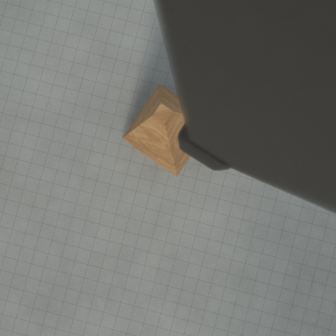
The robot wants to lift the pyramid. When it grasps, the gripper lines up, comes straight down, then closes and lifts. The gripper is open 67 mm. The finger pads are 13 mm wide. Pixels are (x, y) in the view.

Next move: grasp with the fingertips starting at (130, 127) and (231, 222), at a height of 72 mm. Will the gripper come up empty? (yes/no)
yes
